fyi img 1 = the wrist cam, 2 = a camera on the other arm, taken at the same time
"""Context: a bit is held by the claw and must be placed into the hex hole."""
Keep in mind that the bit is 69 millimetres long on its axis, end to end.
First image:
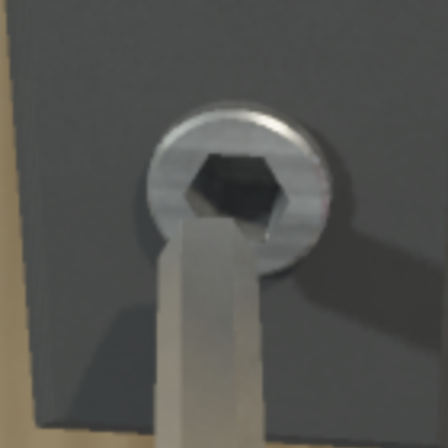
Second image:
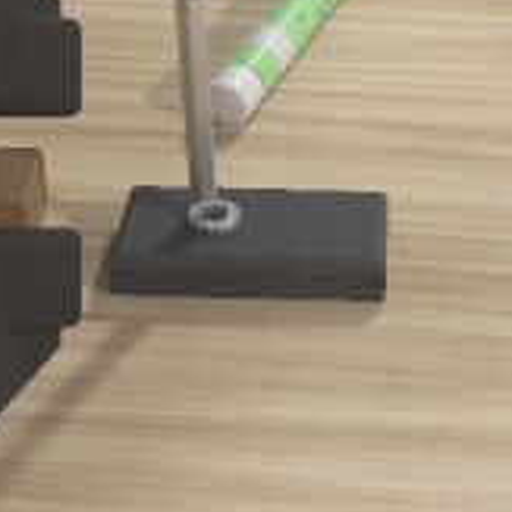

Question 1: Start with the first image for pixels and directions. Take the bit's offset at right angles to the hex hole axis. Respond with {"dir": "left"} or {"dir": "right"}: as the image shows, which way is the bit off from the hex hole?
{"dir": "left"}
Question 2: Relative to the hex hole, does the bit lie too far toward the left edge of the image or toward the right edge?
It lies too far toward the left edge.
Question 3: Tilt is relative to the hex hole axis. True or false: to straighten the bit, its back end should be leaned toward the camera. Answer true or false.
false
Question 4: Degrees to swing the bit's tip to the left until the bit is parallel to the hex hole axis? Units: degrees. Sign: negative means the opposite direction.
-8
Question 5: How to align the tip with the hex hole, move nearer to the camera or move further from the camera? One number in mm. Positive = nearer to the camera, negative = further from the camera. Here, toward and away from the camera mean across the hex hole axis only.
2.3
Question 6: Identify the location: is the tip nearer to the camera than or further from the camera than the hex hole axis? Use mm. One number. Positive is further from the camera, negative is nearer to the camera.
2.3
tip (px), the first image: (208, 254)
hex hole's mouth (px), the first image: (236, 198)
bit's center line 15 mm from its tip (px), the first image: (209, 380)
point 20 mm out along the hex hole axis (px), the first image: (187, 364)
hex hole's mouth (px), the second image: (213, 213)
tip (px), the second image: (203, 194)
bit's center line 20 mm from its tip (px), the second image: (198, 119)
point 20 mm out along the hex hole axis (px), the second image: (209, 130)
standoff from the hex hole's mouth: 3.6 mm
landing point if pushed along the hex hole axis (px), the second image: (204, 209)
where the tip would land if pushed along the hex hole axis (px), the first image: (216, 226)
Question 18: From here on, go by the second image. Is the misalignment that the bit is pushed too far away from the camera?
Yes
